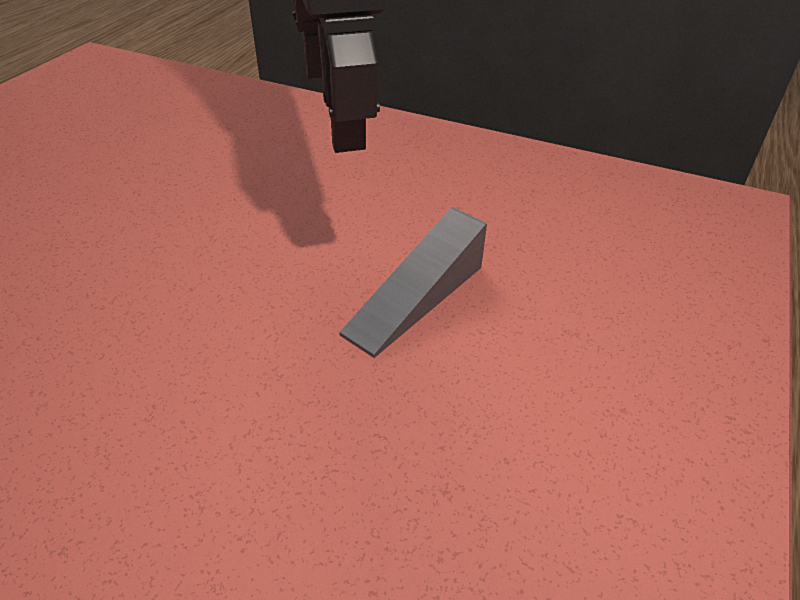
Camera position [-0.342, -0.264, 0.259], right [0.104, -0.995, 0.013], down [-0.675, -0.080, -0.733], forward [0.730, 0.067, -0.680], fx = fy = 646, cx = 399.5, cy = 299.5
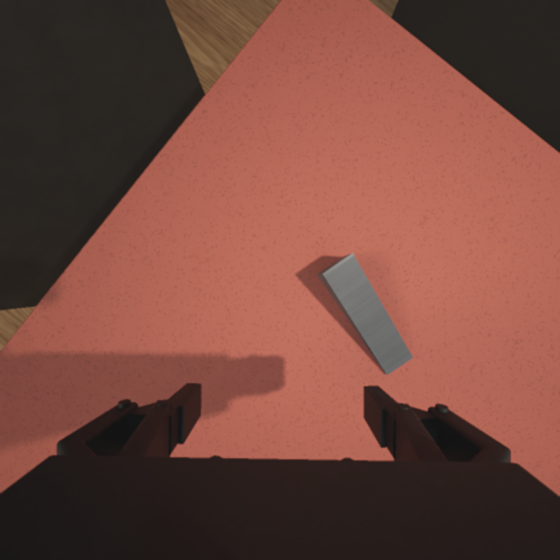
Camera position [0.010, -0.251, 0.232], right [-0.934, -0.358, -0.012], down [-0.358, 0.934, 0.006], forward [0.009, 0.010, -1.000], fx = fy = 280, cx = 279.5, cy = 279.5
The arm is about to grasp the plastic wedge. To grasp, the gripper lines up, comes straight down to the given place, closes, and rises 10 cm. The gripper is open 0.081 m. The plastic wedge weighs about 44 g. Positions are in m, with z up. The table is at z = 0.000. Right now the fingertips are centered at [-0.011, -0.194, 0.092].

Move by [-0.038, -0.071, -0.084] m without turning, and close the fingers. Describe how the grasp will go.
It's held firmly, and lifts cleanly.

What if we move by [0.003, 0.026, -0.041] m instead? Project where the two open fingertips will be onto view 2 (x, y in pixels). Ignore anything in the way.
[201, 407] and [325, 408]

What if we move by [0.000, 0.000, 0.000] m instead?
[201, 399] and [363, 401]
